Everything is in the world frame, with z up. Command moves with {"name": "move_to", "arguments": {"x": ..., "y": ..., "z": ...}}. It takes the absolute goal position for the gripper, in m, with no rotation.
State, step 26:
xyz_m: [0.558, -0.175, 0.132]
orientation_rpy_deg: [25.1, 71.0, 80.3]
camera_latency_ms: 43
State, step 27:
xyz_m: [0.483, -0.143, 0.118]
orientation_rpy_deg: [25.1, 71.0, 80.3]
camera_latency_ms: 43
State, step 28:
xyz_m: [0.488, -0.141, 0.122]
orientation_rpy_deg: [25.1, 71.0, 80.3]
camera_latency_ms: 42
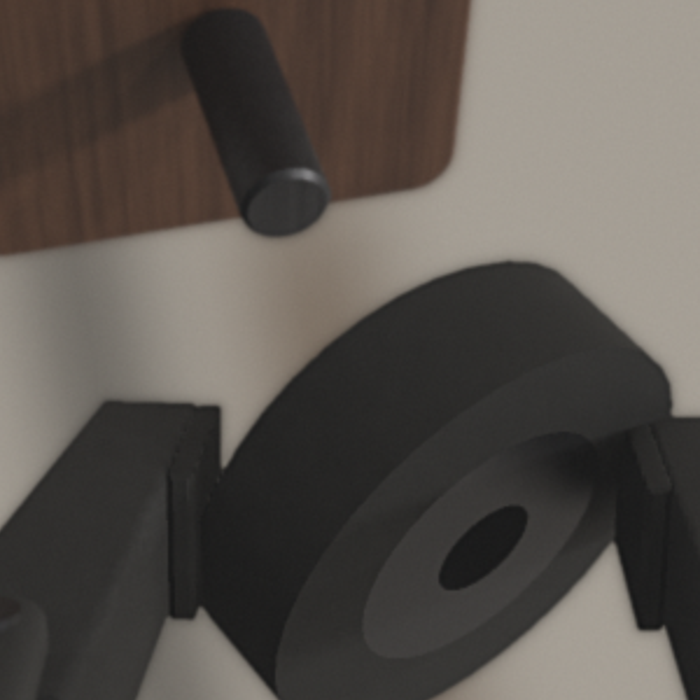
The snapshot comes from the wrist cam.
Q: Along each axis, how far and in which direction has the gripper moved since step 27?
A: [0.005, 0.002, 0.004]
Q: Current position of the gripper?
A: [0.488, -0.141, 0.122]
